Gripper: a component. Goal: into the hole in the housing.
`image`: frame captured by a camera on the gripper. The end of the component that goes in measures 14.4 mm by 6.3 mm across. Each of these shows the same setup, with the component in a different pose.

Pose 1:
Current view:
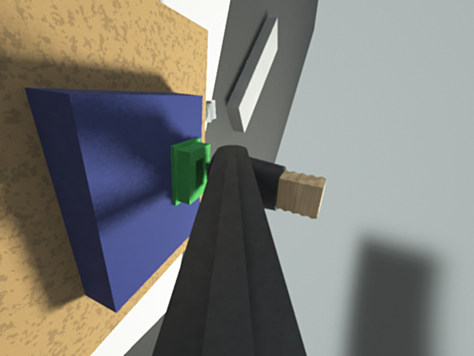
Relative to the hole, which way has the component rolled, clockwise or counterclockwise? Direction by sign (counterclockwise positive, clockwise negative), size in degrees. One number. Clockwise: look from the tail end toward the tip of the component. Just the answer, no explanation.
6.0
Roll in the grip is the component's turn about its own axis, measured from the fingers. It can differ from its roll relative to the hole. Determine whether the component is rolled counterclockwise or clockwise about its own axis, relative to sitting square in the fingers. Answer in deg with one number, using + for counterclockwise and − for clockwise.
0.0
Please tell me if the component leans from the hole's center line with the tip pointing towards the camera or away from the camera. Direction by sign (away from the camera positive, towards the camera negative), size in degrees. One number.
6.8
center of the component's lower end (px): (209, 172)
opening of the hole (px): (200, 173)
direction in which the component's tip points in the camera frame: [-0.88, -0.21, 0.42]

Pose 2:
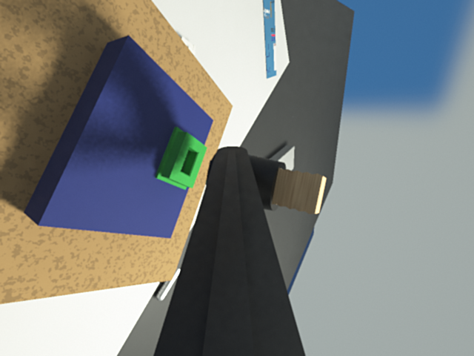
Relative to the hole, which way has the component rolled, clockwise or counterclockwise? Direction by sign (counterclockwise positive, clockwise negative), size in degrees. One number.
12.9
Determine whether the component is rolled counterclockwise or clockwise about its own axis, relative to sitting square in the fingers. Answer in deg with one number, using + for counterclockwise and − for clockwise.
-28.5
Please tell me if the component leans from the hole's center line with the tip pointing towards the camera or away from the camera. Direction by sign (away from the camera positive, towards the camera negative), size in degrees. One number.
0.0
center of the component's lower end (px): (210, 172)
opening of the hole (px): (190, 161)
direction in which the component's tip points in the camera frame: [-0.83, -0.18, 0.53]

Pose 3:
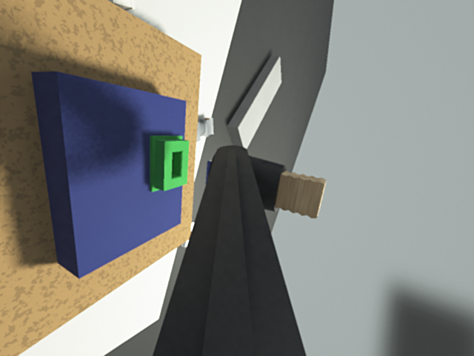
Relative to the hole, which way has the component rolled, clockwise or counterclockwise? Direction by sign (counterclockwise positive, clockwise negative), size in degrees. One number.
0.0
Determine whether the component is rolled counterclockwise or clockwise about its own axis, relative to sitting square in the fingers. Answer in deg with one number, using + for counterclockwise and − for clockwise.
-14.2
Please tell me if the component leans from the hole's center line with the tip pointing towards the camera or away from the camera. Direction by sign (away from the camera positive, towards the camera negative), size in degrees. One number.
0.0
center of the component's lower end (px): (209, 172)
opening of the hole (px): (177, 164)
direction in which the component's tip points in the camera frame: [-0.88, -0.22, 0.42]
